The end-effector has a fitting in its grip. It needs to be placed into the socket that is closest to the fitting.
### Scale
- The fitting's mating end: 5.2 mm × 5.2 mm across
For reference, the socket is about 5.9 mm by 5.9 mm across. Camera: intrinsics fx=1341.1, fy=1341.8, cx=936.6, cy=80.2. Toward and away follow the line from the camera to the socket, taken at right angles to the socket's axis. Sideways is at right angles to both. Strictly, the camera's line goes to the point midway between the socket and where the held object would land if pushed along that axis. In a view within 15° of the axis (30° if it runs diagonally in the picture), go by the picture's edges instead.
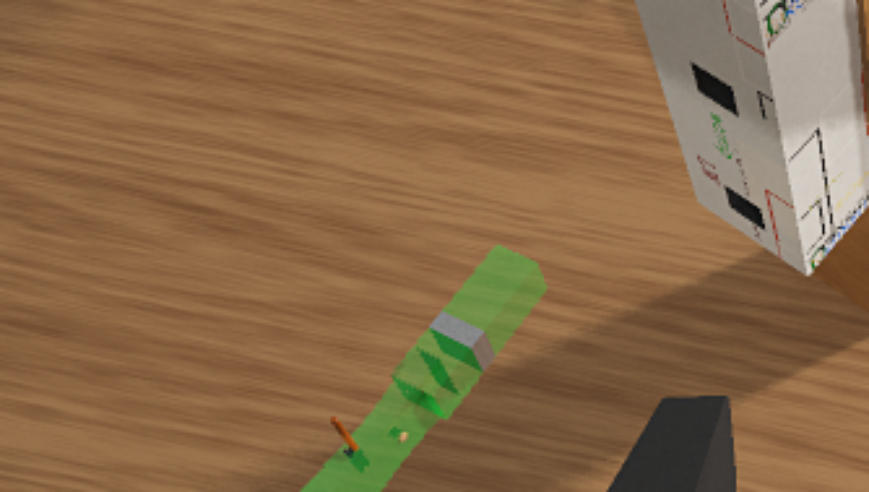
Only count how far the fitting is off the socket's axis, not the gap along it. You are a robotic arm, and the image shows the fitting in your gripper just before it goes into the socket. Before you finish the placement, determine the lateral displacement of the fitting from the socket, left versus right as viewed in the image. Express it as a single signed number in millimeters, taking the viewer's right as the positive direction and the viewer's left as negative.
-1.5 mm
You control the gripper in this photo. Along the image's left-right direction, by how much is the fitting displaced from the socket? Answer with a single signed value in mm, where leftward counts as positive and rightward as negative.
+1.5 mm
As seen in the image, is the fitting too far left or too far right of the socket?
Too far left
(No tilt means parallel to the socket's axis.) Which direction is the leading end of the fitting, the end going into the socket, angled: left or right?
left
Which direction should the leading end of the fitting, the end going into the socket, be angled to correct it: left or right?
right
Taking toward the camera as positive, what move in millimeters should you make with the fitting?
-1.3 mm
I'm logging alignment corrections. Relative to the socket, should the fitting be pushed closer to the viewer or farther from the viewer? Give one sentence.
It should be pushed farther from the viewer.
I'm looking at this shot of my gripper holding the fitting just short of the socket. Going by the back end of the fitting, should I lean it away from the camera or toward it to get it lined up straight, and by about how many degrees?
Away from the camera, 9.5°
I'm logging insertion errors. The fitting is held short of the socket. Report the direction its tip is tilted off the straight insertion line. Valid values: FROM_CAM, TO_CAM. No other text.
FROM_CAM
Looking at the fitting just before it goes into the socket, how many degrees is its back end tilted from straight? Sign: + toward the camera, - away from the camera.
+9.5°
